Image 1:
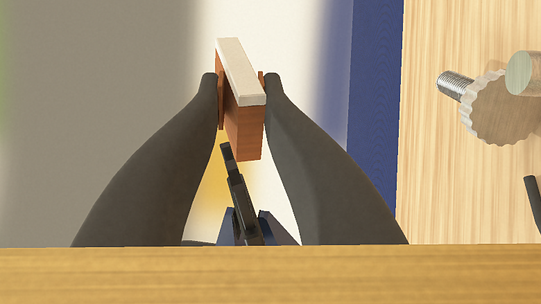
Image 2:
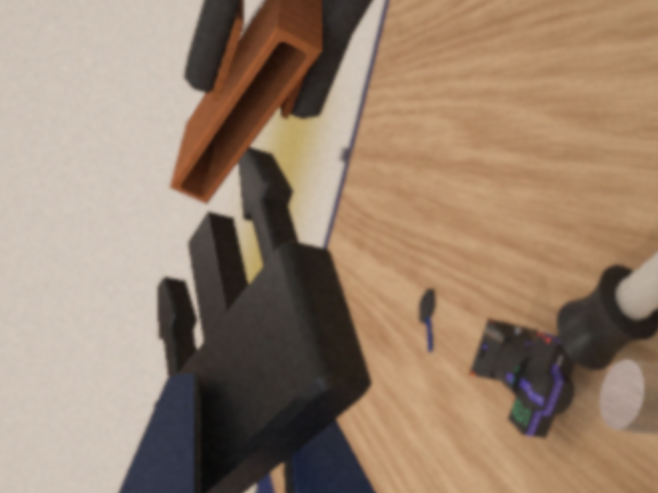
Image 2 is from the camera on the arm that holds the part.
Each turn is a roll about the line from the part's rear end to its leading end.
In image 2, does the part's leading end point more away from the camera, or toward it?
away

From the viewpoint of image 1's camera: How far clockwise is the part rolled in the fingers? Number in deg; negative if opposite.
-26
